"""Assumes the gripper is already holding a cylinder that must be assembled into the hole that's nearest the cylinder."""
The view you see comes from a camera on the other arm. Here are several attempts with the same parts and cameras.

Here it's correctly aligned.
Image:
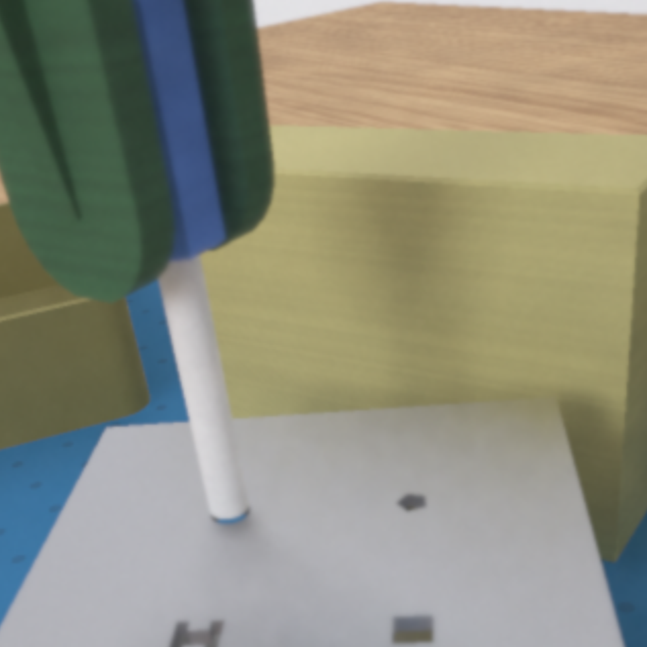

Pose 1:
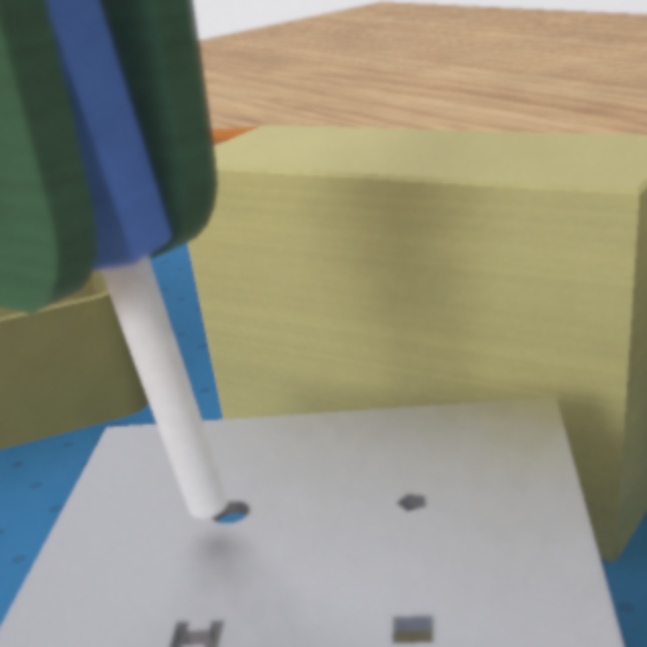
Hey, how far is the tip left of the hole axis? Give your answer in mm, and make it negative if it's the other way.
+2.3
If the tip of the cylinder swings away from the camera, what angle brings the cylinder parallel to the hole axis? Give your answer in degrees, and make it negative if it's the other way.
-4
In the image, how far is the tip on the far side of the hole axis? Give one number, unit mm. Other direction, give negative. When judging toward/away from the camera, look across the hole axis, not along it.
-2.4
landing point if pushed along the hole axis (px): [213, 527]

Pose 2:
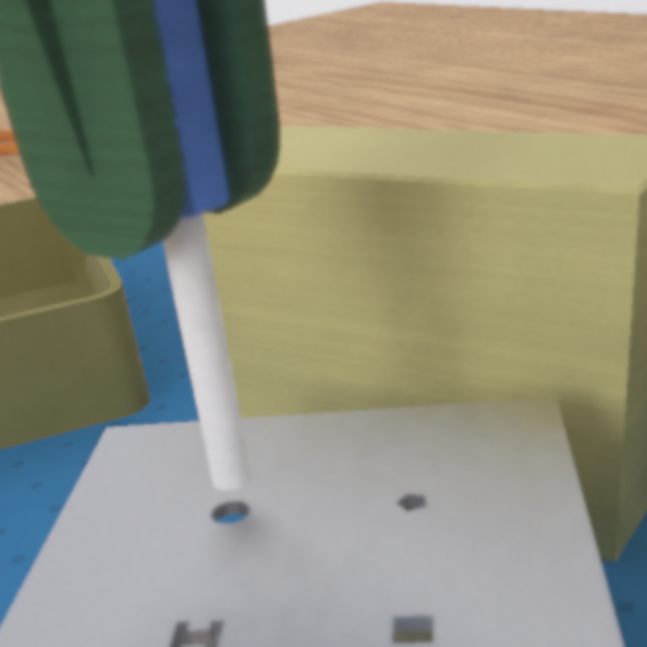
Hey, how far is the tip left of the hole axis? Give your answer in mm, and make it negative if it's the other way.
-1.0
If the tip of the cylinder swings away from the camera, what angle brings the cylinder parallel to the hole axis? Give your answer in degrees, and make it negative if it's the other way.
+3
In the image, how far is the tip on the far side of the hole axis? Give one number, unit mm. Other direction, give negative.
+1.1
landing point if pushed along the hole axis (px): [237, 505]

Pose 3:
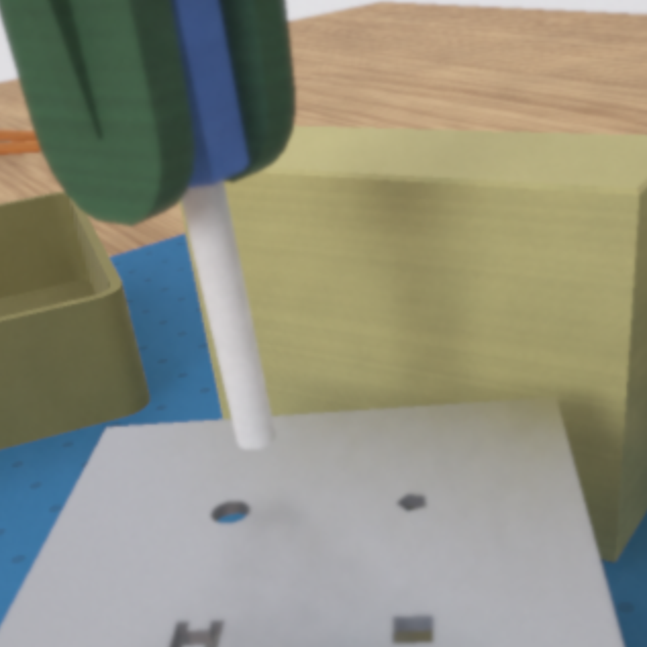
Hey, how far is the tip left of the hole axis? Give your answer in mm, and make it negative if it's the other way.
-4.7
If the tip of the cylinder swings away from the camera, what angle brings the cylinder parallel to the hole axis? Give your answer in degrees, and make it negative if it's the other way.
-2
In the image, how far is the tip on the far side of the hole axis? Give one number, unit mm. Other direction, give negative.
+4.7
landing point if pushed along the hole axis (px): [264, 483]

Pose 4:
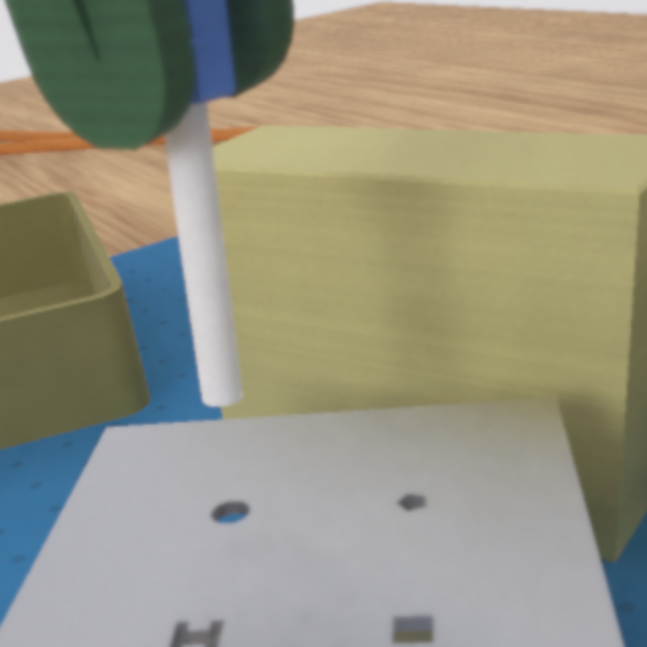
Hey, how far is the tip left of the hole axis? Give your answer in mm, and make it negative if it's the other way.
-1.8
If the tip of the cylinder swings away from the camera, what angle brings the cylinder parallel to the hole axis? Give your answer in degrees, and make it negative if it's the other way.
+4
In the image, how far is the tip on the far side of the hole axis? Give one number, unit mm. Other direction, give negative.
+3.2
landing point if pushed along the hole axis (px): [242, 494]
